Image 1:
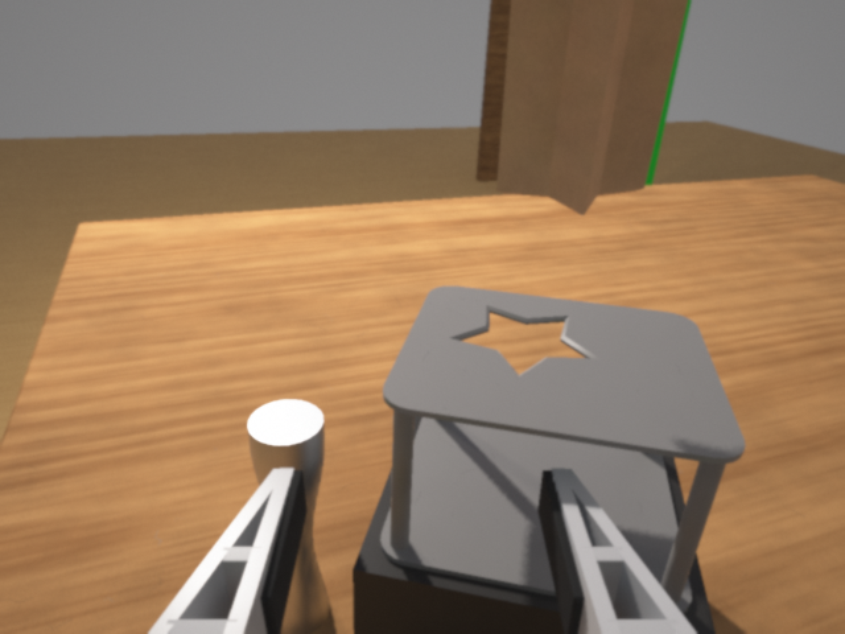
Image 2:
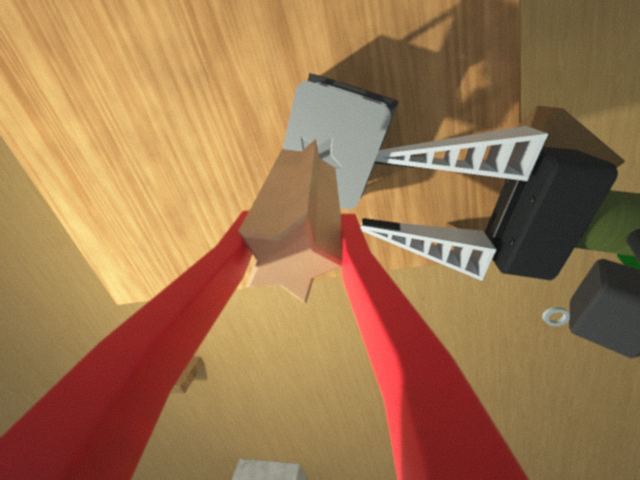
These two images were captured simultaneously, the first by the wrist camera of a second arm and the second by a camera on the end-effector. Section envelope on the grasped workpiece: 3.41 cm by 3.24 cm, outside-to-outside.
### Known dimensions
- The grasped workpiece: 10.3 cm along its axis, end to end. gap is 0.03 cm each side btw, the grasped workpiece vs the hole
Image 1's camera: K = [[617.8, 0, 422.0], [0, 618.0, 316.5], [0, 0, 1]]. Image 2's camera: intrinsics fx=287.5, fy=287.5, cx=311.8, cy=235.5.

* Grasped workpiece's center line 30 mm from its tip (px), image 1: [584, 49]
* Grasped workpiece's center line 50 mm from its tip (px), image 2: [300, 197]
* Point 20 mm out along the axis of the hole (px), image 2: [311, 165]
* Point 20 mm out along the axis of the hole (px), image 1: [533, 267]
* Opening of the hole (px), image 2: [317, 159]
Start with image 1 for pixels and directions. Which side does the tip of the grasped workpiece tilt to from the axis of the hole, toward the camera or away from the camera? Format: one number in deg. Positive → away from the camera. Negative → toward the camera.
+10
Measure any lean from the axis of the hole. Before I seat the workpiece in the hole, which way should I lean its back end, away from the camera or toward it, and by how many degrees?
Away from the camera, by 10 degrees.
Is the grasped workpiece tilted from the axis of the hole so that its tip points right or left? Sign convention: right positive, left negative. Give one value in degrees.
0
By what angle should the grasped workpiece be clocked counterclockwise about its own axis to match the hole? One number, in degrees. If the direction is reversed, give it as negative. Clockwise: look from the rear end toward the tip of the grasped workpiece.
-14
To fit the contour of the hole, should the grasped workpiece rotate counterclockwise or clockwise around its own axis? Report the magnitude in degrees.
Clockwise, 14°
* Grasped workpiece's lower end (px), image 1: [564, 183]
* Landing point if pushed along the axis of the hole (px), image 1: [541, 338]
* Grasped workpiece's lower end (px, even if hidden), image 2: [306, 166]
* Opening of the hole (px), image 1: [524, 336]
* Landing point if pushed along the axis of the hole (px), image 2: [318, 153]
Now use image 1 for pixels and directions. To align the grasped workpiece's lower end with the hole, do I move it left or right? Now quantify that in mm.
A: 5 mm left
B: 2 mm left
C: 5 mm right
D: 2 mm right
A
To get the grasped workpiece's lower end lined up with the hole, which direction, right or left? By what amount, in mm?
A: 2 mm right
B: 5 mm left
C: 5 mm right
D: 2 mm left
B
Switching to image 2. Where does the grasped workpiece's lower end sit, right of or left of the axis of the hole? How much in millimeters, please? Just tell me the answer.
Right, 1 mm
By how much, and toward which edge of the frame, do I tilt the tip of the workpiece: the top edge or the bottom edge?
3° toward the bottom edge
